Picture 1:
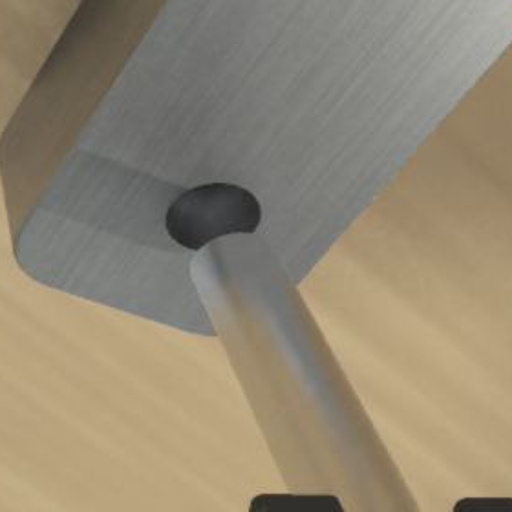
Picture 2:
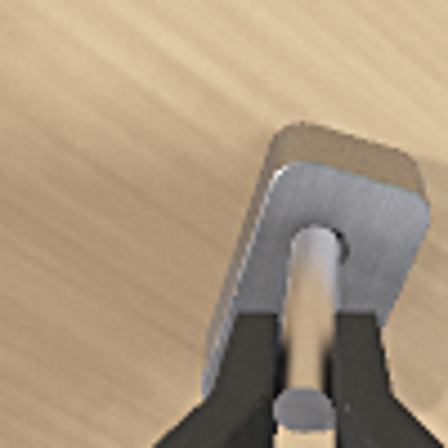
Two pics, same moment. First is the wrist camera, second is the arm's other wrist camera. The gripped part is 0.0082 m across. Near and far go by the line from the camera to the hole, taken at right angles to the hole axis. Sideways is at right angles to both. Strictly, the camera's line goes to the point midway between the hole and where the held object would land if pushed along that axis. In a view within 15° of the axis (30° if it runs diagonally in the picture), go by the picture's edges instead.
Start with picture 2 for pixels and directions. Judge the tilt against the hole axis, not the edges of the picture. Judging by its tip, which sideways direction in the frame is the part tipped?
Right

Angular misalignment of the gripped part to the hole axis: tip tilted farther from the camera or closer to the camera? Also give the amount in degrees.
1° farther

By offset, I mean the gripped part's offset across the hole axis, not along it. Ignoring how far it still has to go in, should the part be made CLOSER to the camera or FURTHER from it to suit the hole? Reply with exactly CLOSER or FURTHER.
FURTHER

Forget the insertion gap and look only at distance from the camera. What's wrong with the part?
Too close to the camera.

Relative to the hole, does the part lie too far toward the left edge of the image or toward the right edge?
It lies too far toward the left edge.
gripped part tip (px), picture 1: (233, 263)
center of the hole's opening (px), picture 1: (212, 217)
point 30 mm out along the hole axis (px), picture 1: (327, 500)
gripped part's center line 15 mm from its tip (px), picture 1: (299, 396)
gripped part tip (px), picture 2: (315, 247)
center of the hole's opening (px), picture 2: (323, 249)
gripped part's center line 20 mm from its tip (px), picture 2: (310, 313)
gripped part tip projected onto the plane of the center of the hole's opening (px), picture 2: (314, 237)
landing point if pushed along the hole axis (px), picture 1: (222, 237)
